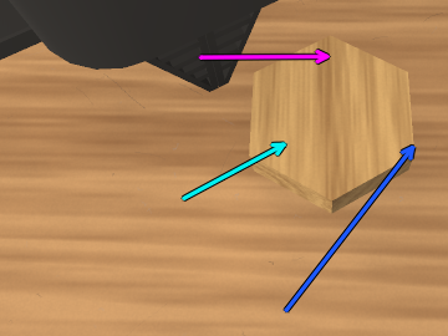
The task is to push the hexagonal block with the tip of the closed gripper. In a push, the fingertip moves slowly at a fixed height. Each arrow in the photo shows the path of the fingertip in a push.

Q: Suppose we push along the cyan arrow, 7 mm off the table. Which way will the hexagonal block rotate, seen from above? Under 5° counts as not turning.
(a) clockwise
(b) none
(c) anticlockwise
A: b
